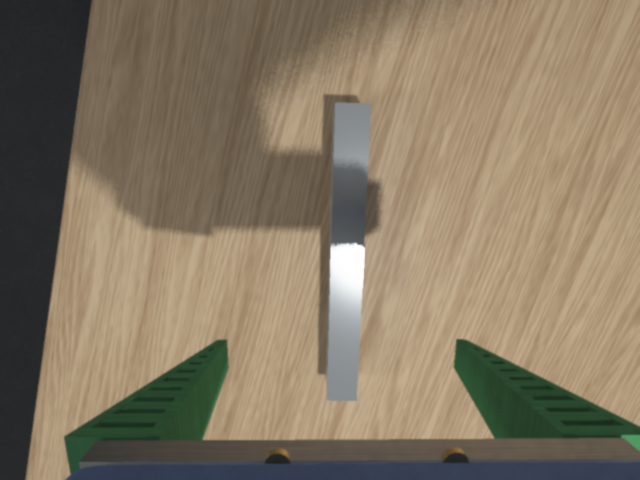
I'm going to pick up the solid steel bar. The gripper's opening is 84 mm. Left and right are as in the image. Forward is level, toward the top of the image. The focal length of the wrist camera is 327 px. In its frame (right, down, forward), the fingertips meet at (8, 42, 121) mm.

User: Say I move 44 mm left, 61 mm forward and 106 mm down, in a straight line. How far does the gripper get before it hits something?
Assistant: About 115 mm

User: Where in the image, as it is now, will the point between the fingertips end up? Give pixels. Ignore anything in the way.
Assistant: (262, 180)

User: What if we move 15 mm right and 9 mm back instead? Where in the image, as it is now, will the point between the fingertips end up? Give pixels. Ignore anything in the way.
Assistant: (381, 374)

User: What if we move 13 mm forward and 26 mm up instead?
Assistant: (349, 362)

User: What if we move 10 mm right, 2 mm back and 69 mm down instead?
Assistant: (350, 292)

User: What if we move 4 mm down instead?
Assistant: (341, 348)
